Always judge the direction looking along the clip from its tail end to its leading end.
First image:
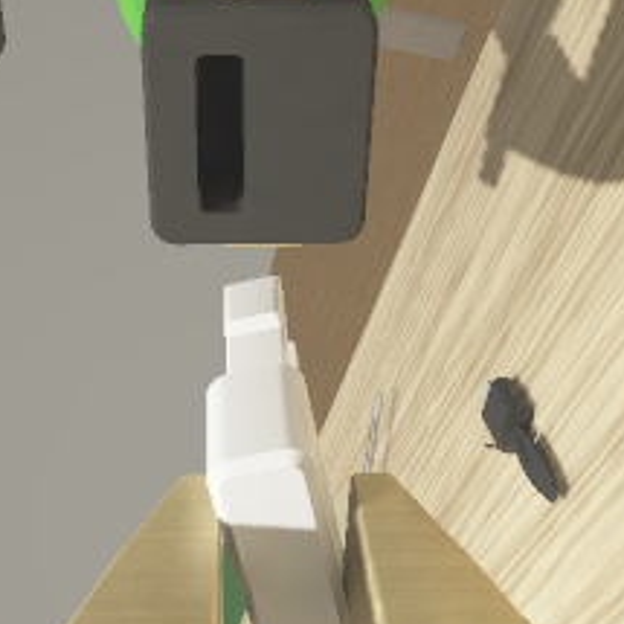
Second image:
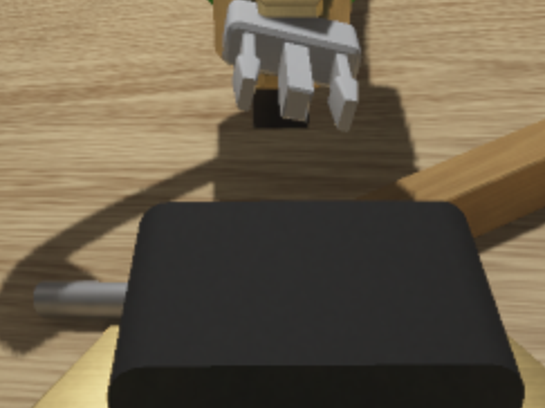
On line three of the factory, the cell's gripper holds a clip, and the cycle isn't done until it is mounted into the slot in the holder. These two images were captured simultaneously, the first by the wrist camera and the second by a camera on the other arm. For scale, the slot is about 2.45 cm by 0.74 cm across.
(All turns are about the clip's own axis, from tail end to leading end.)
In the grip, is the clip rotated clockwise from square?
no
